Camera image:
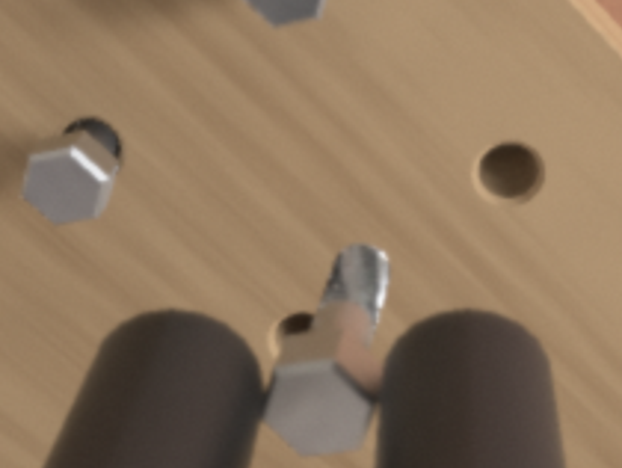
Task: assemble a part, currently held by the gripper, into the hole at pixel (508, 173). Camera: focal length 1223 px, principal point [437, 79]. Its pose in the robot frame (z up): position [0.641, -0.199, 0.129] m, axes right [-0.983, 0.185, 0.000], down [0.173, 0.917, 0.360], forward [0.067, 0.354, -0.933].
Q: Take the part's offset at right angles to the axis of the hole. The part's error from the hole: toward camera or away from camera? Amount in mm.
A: Toward camera, 2.0 mm.

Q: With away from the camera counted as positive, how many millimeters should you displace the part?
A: 2.0 mm

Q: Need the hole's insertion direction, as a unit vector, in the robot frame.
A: [0.00, 0.00, -1.00]

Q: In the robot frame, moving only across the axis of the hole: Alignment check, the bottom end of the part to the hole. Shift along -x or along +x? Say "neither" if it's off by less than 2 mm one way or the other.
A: -x

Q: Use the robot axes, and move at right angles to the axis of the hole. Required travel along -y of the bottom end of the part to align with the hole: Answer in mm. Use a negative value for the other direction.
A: -4.4

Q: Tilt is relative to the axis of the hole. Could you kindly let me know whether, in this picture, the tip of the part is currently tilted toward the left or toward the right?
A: The tip is tilted toward the right.

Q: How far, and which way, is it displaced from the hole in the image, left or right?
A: 13.9 mm left

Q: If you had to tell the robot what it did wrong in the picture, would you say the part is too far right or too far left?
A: I'd say it's too far left.

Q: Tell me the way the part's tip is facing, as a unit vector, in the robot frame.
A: [-0.10, 0.02, -1.00]
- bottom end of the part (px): [362, 266]
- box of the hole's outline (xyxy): [478, 146, 538, 201]
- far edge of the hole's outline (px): [508, 201]
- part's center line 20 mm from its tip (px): [318, 407]
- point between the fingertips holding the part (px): [324, 375]
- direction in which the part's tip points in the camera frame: [0.10, -0.36, 0.93]
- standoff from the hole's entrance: 22.5 mm
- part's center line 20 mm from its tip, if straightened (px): [346, 408]
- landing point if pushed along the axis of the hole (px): [374, 157]
